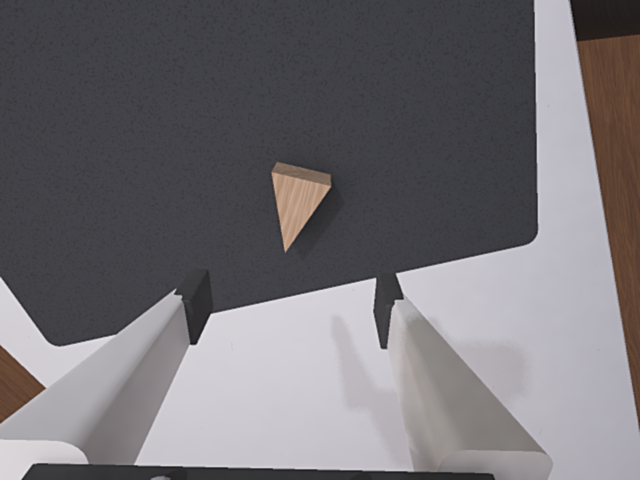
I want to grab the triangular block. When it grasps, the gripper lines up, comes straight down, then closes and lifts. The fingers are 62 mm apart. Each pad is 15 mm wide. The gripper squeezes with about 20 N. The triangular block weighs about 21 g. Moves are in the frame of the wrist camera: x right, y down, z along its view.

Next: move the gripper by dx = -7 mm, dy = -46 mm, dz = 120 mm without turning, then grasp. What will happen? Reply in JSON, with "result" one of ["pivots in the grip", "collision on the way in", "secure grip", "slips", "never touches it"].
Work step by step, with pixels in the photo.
Open fingertips: (252, 202) and (339, 204)
Their height above the table: 22 mm
Way in: clear.
The fingers overlap it by 8 mm from their tips.
Width at the pads: 32 mm
Once gripped, the pads press on it about 20° from head-on.
Weight: about 21 g
Center of mass: (297, 198), 2 mm horizontally from the middle of where it's gripped
The pads can hold that.
Answer: {"result": "secure grip"}
